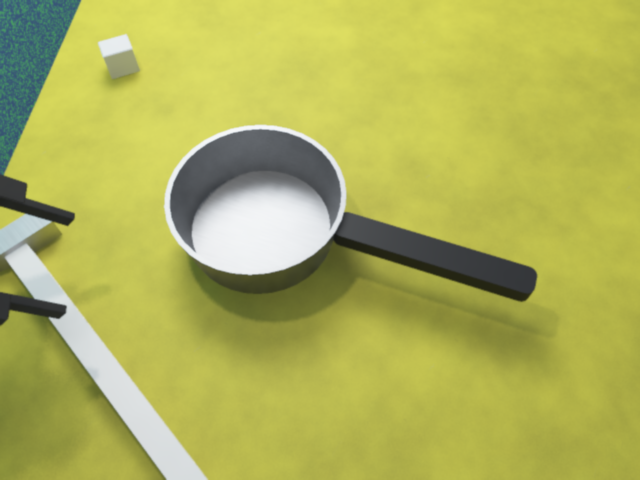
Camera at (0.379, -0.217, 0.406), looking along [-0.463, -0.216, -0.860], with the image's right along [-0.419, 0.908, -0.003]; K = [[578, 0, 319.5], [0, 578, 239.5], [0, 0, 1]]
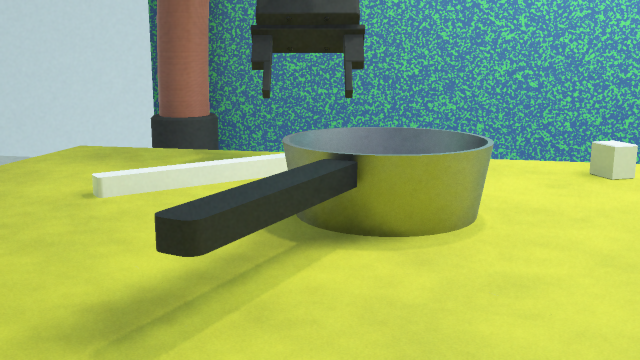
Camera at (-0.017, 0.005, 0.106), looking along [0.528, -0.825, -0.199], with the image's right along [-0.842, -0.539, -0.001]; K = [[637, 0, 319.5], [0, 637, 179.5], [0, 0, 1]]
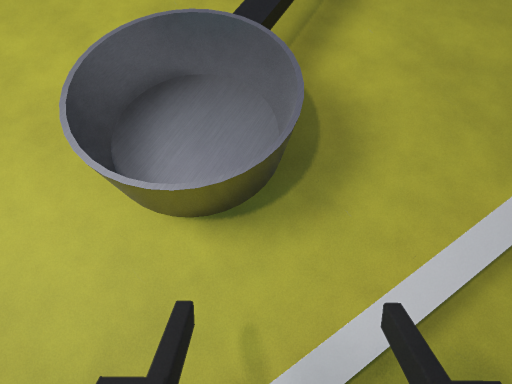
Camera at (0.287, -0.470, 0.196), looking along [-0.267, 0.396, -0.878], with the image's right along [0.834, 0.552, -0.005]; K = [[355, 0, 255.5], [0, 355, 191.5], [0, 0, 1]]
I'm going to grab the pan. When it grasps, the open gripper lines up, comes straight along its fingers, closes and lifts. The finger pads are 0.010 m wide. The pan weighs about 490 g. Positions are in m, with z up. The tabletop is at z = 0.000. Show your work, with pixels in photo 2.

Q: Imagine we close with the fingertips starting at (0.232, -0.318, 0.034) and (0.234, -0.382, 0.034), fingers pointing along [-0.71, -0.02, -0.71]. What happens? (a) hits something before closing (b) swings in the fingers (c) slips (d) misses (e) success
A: Open fingertips: (264, 163) and (315, 150)
Their height above the table: 0.034 m
Way in: a finger hits the pan at (316, 140).
Answer: a
